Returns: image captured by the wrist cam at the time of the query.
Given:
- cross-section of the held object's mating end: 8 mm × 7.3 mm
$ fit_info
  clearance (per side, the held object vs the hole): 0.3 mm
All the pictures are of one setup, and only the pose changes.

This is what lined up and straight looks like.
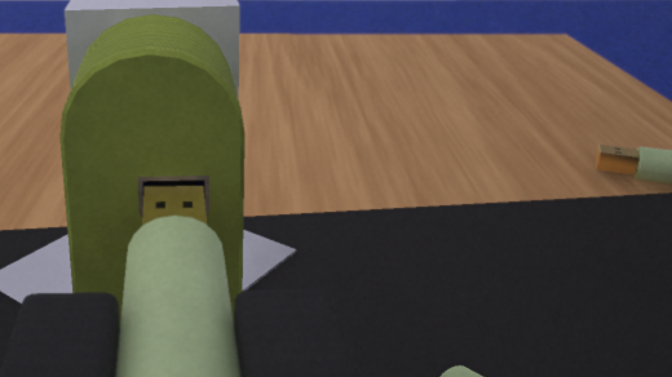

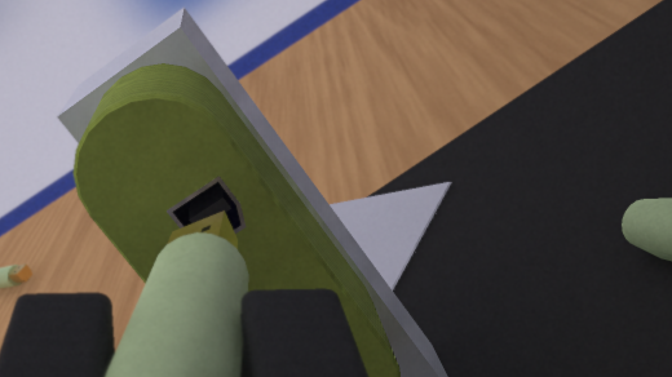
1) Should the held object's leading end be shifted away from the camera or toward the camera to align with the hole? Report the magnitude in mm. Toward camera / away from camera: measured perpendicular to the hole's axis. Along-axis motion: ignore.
toward, 0.1 mm

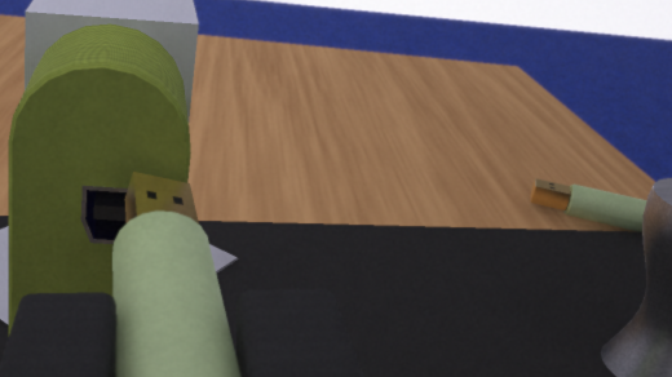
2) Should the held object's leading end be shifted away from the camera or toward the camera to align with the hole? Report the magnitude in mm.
away, 4.1 mm

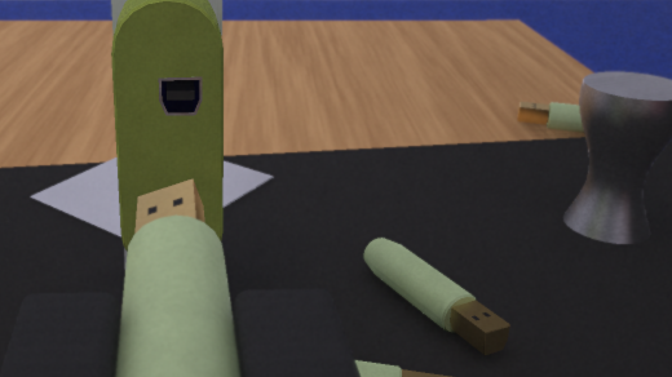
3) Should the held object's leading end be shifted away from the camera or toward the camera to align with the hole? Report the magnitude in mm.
away, 6.9 mm
